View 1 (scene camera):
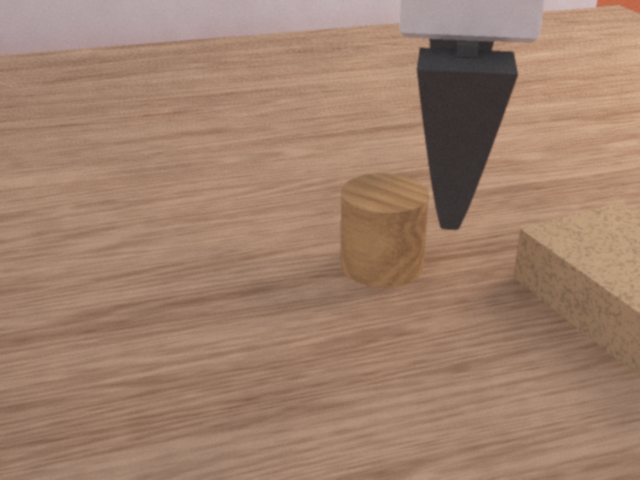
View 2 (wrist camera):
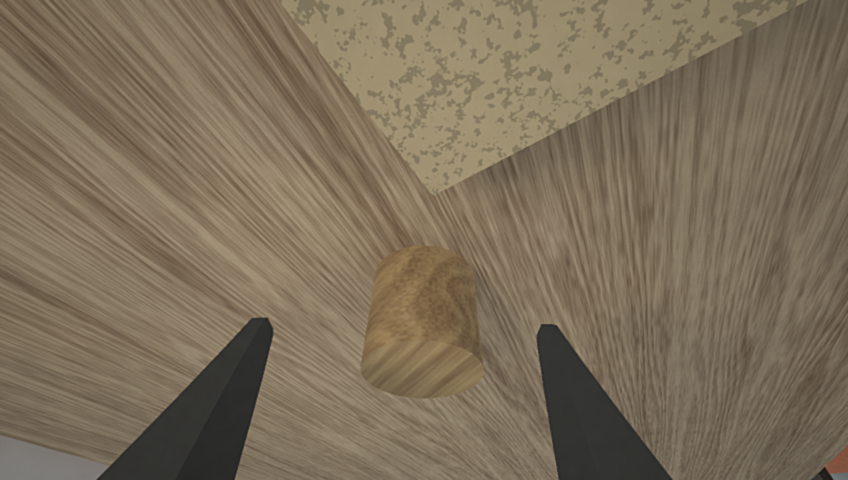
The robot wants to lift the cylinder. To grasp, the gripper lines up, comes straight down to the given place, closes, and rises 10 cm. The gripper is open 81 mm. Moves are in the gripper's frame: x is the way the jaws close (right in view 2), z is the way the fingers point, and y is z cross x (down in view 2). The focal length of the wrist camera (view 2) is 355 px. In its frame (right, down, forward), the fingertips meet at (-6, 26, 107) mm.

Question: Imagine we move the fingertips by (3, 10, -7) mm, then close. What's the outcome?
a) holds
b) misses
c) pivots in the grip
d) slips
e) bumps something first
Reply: b

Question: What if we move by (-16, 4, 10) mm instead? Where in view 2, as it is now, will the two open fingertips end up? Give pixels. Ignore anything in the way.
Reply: (235, 304) and (480, 309)

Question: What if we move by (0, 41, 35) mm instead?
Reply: (322, 307) and (501, 311)

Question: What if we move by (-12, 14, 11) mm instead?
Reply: (258, 318) and (488, 323)
